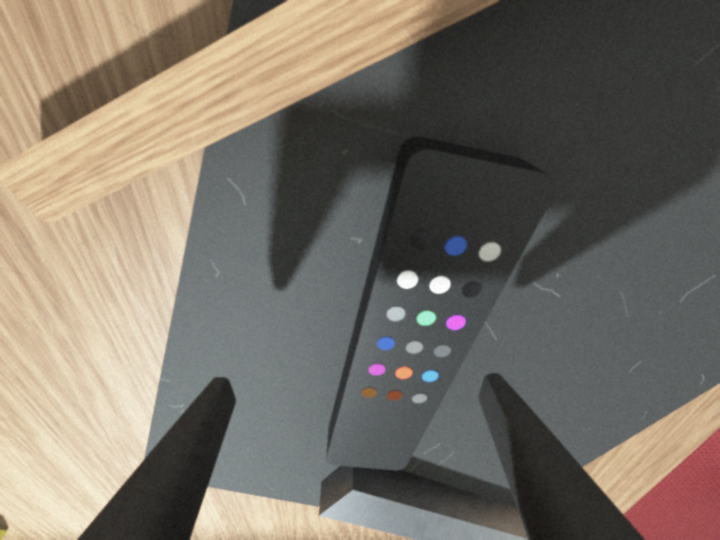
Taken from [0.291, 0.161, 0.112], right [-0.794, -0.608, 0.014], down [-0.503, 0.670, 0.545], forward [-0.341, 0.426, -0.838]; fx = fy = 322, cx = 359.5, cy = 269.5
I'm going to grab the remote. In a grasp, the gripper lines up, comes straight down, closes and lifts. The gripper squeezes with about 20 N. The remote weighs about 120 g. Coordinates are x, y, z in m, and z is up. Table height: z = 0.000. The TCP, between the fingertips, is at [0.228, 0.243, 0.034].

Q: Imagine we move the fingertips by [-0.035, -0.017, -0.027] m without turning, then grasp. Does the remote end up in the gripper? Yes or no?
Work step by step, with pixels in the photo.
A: Open fingertips: [338, 348] and [540, 345]
Their height above the table: 0.006 m
Way in: clear.
The fingers overlap it by 0.012 m from their tips.
Width at the pads: 0.047 m
Once gripped, the pads press on it about 5° from head-on.
Weight: about 120 g
Center of mass: [403, 350], 0.002 m horizontally from the middle of where it's gripped
The pads can hold that.
Answer: Yes

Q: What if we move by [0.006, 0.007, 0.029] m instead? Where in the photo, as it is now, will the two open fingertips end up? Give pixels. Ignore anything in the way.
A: [175, 475] and [481, 470]

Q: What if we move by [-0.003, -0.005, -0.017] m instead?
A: [258, 352] and [482, 349]

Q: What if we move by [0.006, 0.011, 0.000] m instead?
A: [206, 398] and [449, 395]

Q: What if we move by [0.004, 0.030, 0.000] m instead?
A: [191, 422] and [419, 418]
